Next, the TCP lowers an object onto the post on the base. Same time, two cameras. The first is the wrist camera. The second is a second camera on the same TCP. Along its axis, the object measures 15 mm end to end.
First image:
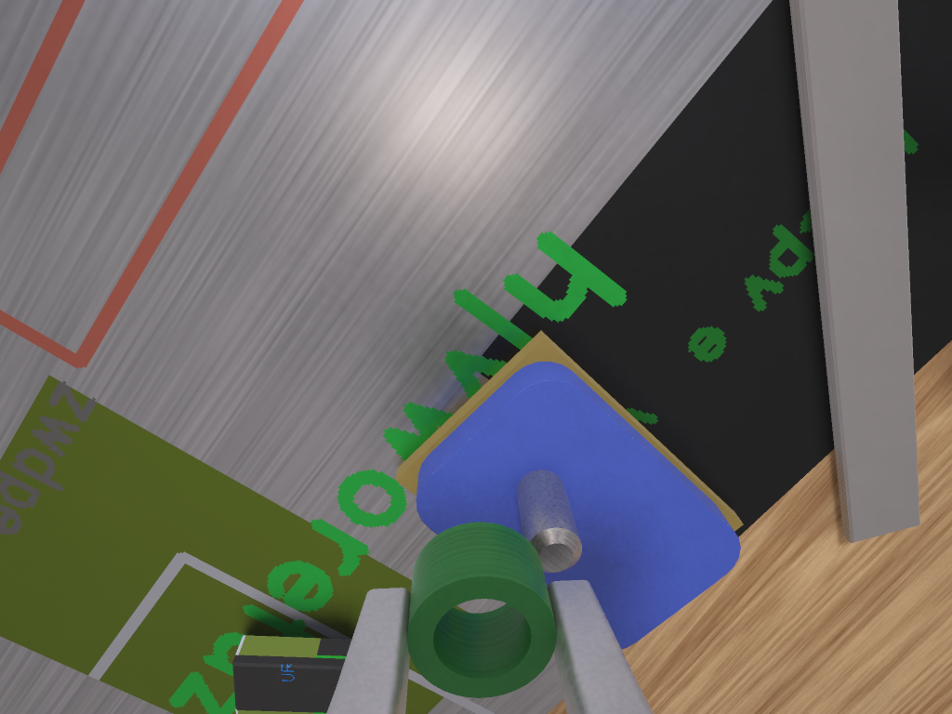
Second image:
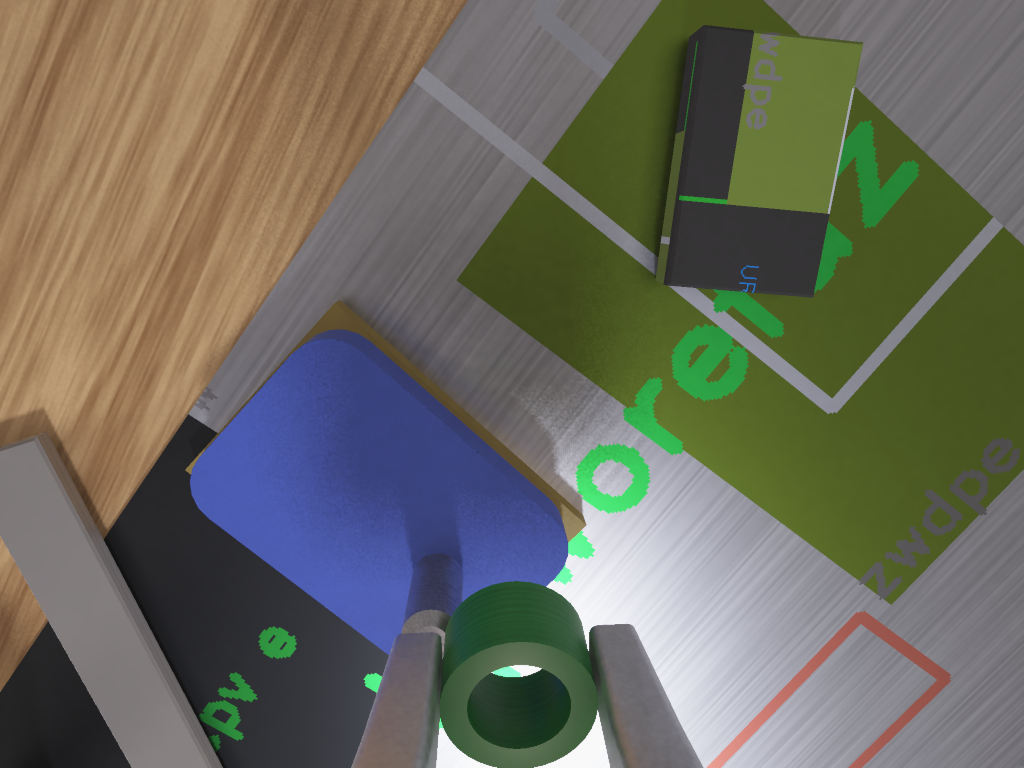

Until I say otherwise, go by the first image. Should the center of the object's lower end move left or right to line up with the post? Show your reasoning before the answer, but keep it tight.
Leading end at (478, 577), post at (556, 557)
Gap along the axis ≈ 2.7 mm
Pushed straight on, it lands at (477, 567)
Its miss has a component of 79.4 px left
Scale that way ≈ 5.38 px/mm
Offset = 79.4 / 5.38 = 14.8 mm
Answer: Right
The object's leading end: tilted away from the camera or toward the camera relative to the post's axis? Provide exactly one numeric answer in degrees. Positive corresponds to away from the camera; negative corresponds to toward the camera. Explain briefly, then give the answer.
If it were straight, the object would be seen about 41° from end-on
It's seen about 38° from end-on
Its rear end leans 41 - 38 = 3° toward the camera, so its leading end points away from the camera
Answer: +3
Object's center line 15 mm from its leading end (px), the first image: (482, 638)
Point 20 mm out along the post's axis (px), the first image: (576, 643)
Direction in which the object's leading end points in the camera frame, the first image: [-0.04, -0.31, 0.95]
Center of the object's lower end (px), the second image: (514, 639)
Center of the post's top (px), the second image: (430, 642)
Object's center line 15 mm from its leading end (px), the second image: (519, 707)
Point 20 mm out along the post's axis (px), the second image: (420, 728)
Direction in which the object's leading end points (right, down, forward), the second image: [-0.04, -0.31, 0.95]
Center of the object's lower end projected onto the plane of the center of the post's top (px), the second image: (513, 630)
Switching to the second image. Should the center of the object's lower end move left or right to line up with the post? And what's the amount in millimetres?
Left, 14.6 mm
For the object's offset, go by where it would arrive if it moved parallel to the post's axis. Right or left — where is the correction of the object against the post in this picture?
Left
